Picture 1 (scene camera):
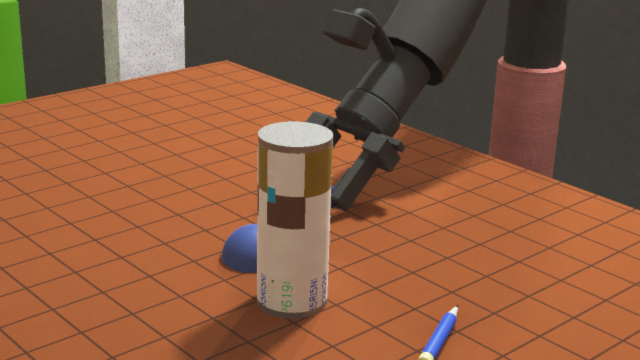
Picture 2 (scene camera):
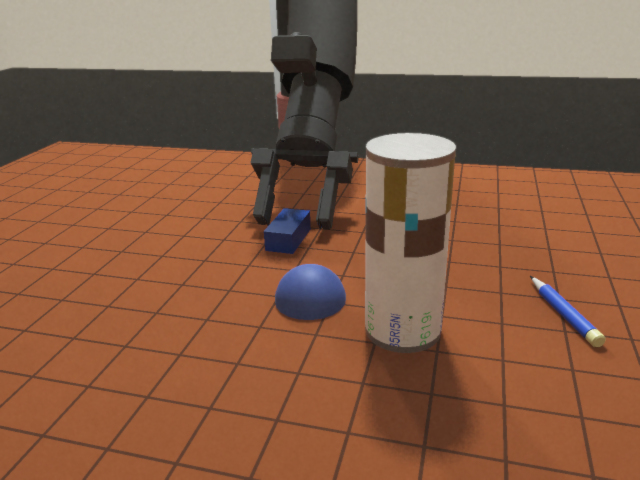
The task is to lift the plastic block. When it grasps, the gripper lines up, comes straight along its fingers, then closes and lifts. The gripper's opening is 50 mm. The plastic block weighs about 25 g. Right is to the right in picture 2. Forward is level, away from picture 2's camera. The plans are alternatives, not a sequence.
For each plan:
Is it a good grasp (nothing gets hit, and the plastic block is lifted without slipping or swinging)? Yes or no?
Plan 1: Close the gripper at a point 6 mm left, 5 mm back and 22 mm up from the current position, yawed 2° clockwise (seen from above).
No
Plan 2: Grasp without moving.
Yes
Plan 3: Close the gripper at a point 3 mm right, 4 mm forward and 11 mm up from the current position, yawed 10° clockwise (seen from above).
Yes
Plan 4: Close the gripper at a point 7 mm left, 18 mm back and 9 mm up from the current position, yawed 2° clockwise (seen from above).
Yes
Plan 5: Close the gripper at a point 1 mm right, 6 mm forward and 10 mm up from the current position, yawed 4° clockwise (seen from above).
Yes
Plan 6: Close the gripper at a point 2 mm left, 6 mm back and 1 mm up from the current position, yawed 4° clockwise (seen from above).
Yes
